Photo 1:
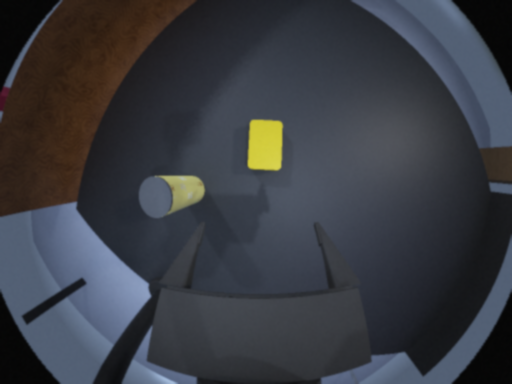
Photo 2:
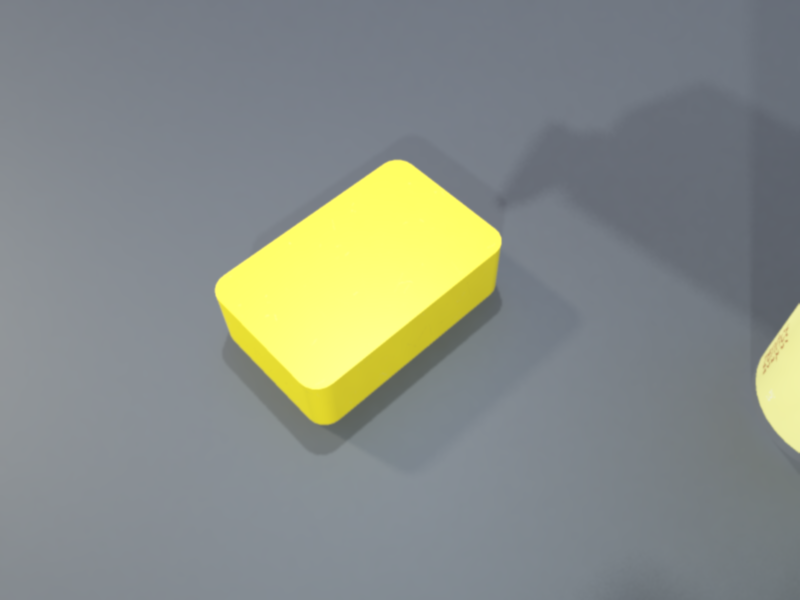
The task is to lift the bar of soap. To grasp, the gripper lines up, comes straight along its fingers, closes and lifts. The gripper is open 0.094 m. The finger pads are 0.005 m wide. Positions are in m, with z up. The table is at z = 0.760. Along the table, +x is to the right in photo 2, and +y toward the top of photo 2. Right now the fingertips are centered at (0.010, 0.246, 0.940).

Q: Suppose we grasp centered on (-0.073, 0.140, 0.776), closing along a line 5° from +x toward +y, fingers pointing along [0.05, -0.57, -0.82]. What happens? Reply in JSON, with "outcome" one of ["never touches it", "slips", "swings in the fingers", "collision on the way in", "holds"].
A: {"outcome": "slips"}
